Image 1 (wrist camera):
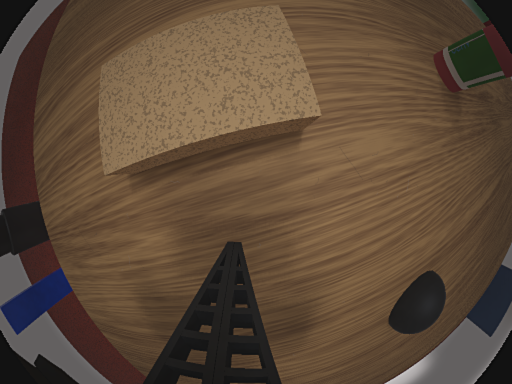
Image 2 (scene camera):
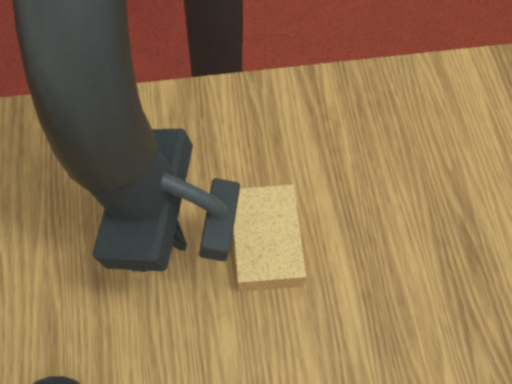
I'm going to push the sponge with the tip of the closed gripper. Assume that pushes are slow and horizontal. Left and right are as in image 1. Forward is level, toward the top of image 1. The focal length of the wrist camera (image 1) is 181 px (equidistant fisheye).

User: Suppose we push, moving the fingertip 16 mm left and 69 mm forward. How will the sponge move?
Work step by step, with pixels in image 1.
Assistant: The push goes from (234, 246) to (202, 112).
In image 1, it goes mostly up.
The center of mass is at (192, 85). Projected to the push's height, it's at (196, 89).
The push's line passes through the center of mass.
Pushing up, through the center of mass, slides it with almost no turn.
Answer: It slides along with almost no turn.

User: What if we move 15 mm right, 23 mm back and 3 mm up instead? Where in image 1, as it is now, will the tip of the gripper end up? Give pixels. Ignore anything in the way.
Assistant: (263, 285)

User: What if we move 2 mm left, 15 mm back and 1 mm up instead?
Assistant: (231, 271)

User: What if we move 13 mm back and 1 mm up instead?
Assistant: (235, 269)

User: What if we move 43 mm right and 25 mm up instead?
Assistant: (333, 267)

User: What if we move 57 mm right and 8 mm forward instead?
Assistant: (339, 228)
